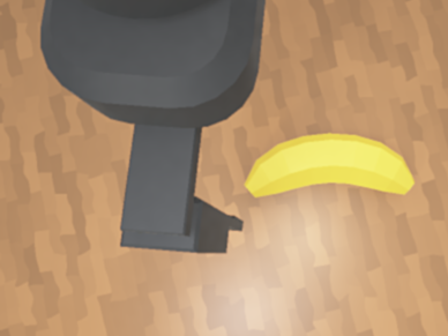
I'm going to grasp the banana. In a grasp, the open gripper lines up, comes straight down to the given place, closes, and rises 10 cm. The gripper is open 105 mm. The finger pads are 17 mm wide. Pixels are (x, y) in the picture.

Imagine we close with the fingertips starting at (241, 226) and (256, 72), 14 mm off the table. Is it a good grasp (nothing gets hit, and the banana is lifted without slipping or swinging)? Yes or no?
No
